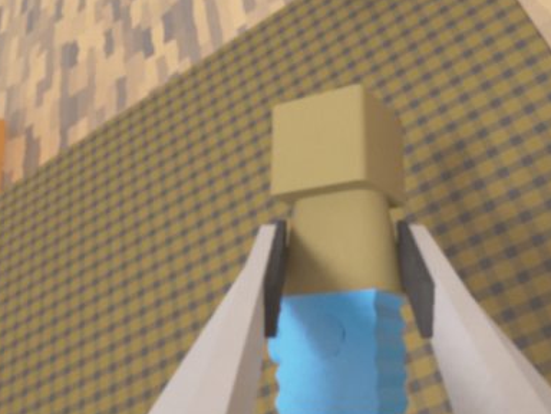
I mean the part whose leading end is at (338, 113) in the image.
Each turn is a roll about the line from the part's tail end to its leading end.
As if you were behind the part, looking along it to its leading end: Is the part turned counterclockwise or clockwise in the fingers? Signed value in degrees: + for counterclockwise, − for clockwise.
29.9

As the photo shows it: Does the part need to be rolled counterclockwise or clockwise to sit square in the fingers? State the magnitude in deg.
Clockwise, 29.9°

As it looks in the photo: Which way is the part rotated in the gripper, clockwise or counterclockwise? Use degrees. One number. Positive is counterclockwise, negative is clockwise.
29.9
